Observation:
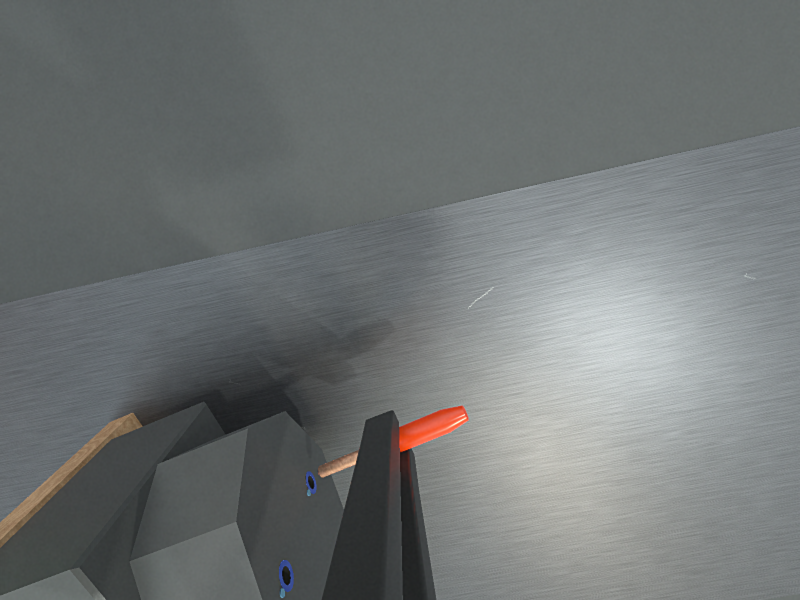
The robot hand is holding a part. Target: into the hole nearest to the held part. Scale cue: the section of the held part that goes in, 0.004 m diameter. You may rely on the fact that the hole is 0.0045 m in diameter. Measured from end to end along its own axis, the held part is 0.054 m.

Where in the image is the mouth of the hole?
(311, 482)

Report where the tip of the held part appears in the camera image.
(319, 472)

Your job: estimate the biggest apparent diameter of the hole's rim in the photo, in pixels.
14 px

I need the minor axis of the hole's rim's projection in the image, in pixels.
6 px

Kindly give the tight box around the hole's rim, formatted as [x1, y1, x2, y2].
[307, 475, 314, 489]

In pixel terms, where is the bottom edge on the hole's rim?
(312, 489)

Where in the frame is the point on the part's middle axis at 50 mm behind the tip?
(452, 417)

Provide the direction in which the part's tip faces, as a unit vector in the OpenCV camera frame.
[-0.89, 0.42, 0.19]

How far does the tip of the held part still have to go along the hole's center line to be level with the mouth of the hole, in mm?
3.2 mm

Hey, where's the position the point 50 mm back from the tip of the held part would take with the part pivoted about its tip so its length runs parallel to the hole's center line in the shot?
(456, 420)

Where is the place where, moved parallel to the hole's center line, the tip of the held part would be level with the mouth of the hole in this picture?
(311, 475)

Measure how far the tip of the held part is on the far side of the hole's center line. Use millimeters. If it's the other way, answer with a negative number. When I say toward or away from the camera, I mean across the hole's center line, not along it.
+1.7

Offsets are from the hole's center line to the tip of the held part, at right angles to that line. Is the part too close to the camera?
No.

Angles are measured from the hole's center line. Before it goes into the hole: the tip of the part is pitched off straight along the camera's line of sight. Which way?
Away from the lens

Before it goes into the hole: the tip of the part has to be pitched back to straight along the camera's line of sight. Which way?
Toward the lens

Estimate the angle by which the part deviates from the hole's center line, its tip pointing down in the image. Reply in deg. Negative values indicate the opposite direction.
+1

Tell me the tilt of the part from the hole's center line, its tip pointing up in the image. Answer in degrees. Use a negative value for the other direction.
-1
